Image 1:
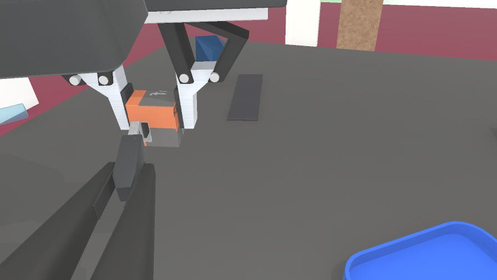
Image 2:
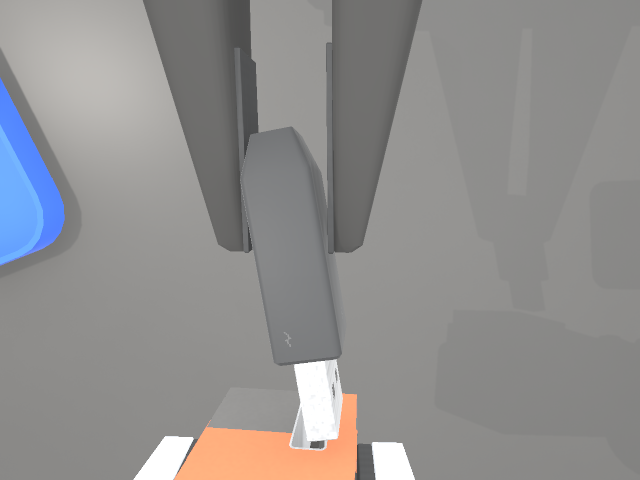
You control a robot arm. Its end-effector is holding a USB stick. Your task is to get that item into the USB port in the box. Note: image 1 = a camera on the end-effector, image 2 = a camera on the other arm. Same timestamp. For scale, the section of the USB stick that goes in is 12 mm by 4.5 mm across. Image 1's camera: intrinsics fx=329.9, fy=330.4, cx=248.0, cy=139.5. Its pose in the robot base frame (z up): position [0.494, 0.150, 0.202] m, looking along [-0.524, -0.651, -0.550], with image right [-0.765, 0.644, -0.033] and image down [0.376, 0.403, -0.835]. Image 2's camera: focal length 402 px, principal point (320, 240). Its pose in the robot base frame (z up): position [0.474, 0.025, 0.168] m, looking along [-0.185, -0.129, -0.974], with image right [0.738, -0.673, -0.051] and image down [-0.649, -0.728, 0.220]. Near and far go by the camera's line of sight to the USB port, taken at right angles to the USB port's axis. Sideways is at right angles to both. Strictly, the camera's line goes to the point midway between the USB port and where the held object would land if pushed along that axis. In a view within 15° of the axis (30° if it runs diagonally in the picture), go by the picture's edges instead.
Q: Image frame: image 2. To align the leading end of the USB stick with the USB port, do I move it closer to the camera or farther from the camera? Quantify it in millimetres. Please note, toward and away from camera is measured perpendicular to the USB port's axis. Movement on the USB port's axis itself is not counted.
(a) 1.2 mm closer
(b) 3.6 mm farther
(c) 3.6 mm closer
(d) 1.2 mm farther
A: b

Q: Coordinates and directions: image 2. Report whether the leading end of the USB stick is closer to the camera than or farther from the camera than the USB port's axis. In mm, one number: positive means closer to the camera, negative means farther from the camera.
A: 3.6

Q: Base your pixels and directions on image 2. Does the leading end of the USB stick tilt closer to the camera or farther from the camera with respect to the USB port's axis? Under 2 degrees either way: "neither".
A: Closer

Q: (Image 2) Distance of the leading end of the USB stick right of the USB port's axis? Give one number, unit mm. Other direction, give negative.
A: 2.3

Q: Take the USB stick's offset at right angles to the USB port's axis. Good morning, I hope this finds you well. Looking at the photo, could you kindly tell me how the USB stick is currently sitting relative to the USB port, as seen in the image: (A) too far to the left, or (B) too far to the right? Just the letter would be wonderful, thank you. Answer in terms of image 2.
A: B

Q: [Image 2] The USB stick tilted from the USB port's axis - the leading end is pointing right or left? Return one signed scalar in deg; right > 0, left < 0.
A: 10

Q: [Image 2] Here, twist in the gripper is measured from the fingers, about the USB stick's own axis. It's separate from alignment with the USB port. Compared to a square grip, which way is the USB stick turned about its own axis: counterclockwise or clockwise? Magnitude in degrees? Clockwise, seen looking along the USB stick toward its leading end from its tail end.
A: 0 degrees
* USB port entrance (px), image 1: (145, 132)
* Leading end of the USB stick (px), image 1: (137, 130)
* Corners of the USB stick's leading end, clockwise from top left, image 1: (130, 121), (139, 120), (143, 138), (135, 139)
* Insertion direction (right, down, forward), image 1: [0.04, -0.60, 0.80]
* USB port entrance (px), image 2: (312, 423)
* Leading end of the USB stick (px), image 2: (326, 418)
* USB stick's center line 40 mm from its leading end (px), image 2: (282, 164)
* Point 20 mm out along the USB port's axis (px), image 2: (312, 307)
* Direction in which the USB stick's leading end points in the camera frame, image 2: [0.17, 0.98, 0.08]
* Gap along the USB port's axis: 3.1 mm
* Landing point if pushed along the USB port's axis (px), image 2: (326, 436)
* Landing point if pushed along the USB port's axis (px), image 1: (139, 126)
